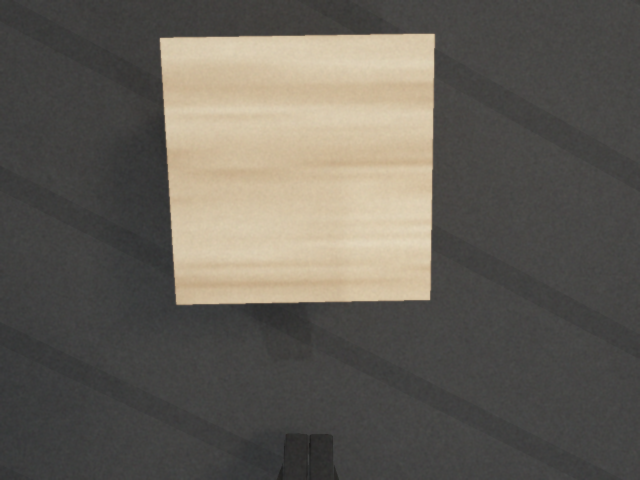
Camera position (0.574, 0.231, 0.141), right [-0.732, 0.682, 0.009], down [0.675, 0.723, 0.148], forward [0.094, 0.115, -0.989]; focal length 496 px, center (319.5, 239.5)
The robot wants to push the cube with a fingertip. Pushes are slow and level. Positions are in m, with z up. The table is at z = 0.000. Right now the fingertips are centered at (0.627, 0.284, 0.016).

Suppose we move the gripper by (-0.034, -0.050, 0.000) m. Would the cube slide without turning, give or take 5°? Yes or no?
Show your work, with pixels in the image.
The push goes from (308, 444) to (270, 226).
In the image, it goes mostly up.
The center of mass is at (303, 172).
The push's line passes left of the center of mass.
Pushing up, left of the center of mass, turns it clockwise.
Answer: No

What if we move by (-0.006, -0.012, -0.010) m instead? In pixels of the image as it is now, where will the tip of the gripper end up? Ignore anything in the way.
(297, 385)
